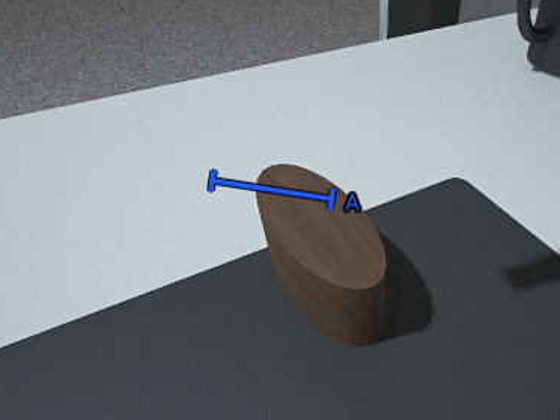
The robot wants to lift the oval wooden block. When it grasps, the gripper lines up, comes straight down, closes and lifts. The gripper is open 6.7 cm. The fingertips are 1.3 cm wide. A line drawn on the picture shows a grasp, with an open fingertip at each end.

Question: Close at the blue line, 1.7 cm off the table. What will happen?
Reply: A finger catches its edge, and pushes it aside.
